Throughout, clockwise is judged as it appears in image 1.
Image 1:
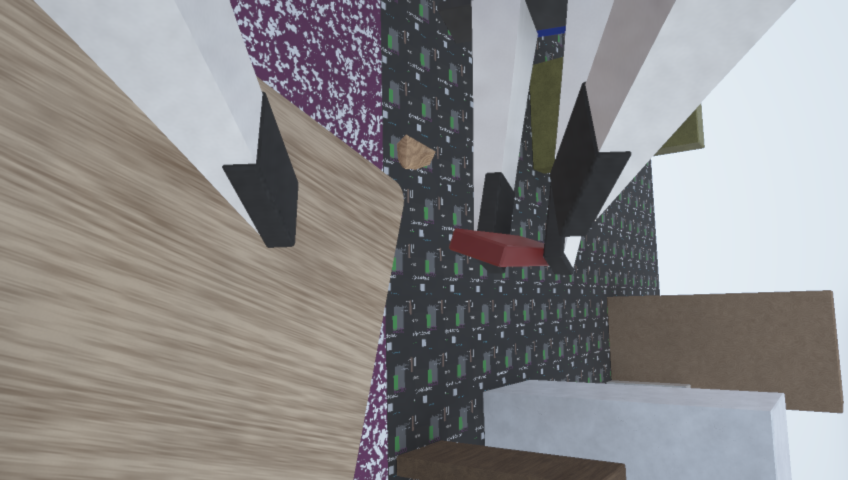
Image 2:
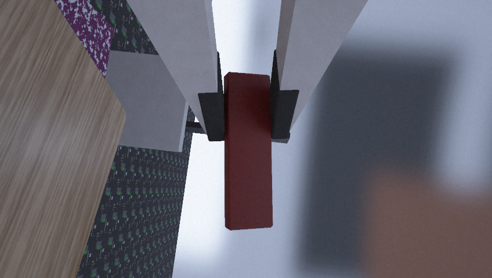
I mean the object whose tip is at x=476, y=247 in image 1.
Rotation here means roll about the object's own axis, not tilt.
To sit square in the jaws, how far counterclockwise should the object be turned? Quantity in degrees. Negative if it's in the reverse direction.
18
